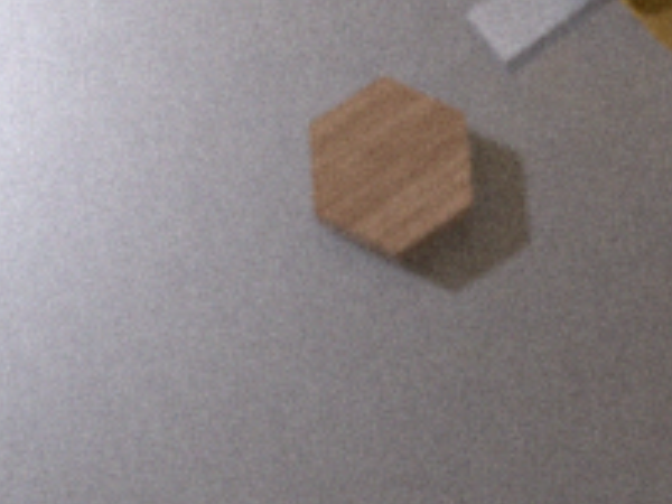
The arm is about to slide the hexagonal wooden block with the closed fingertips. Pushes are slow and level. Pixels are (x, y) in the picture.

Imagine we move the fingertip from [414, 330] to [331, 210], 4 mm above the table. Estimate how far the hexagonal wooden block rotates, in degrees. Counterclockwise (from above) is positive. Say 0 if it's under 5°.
-44
